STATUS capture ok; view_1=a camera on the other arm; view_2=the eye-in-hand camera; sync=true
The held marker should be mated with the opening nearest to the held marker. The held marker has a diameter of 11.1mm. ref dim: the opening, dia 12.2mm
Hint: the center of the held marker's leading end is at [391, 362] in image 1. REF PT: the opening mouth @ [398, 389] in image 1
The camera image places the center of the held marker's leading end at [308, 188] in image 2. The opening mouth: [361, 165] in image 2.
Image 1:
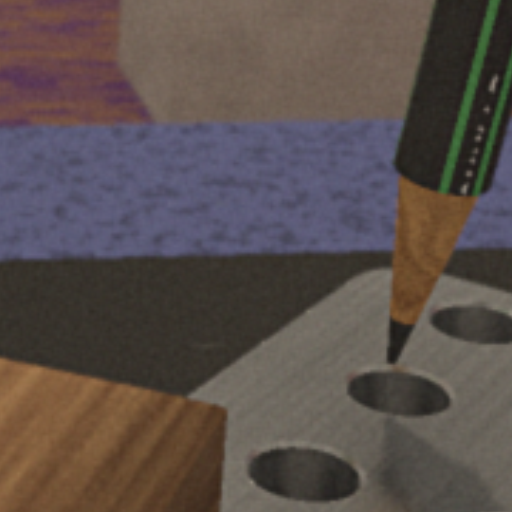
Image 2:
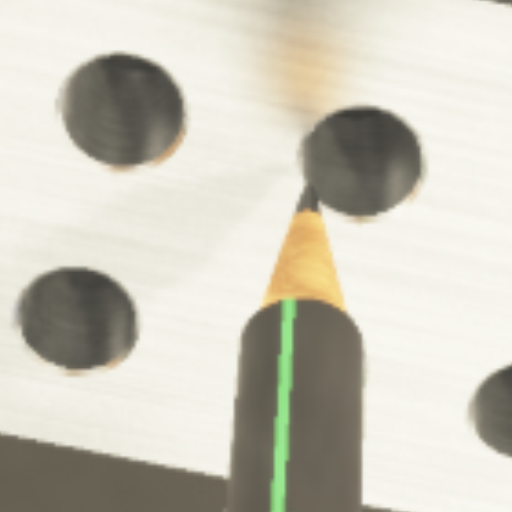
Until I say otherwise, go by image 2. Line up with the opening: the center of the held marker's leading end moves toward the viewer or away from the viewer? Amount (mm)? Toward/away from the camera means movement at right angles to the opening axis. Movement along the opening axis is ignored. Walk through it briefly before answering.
Image 2: leading end at [308, 188], opening at [361, 165]
Image 1: leading end at [391, 362], opening at [398, 389]
Let g be the gap along the axis, d the offset away from image 2's camera, and s the offset to the right in image 2
s ≈ -5.3 mm
In image 2 it looks 2.0 mm out along the axis: 0.44 g + 0.9 d + 0.02 s = 2.0
In image 1 it looks 3.0 mm out along the axis: 0.9 g - 0.06 d + 0.44 s = 3.0
Solving: g = 5.9 mm, d = -0.5 mm
Final answer: 0.5 mm away

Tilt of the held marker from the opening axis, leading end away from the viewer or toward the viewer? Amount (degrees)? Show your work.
Leading end at [308, 188]
30 mm back along its center line: [299, 385]
If it were straight, that would be at [308, 343]
The difference has a component of 43.3 px away from the viewer
At about 9.96 px/mm, that's 43.3 / 9.96 = 4.3 mm
Its rear end leans asin(4.3 / 30) = 8° that way, so its leading end points toward the viewer
Final answer: 8° toward

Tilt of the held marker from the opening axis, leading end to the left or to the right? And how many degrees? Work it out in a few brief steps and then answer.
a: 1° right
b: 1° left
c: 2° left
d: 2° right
Leading end at [308, 188]
30 mm back along its center line: [299, 385]
If it were straight, that would be at [308, 343]
The difference has a component of 10.4 px to the left
At about 11.59 px/mm, that's 10.4 / 11.59 = 0.9 mm
Its rear end leans asin(0.9 / 30) = 2° that way, so its leading end points to the right
Final answer: d

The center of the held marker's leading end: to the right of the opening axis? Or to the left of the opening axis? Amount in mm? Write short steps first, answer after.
Leading end at [308, 188], opening at [361, 165]
Gap along the axis ≈ 5.9 mm
Pushed straight in, it lands at [308, 161]
Its miss has a component of 52.5 px to the left
Scale that way ≈ 9.97 px/mm
Offset = 52.5 / 9.97 = 5.3 mm
Final answer: 5.3 mm left
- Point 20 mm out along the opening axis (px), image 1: [414, 235]
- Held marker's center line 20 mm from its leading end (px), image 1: [432, 210]
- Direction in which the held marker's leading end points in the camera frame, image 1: [-0.15, 0.92, 0.37]
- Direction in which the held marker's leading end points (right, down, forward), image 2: [0.02, -0.58, 0.81]
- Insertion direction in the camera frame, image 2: [-0.01, -0.46, 0.89]
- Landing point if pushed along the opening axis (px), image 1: [386, 407]
